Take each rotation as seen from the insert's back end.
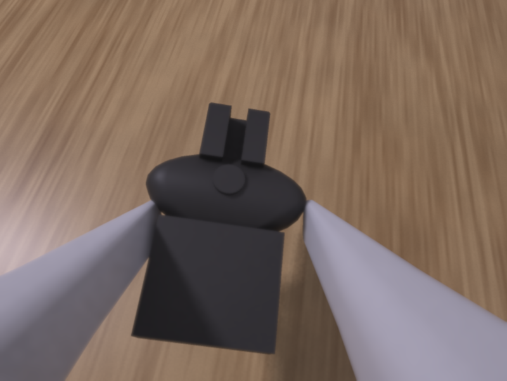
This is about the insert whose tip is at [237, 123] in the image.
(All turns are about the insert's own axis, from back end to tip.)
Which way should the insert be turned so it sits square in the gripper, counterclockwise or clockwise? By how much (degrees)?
Counterclockwise, 6 deg

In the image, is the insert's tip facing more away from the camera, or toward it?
Away
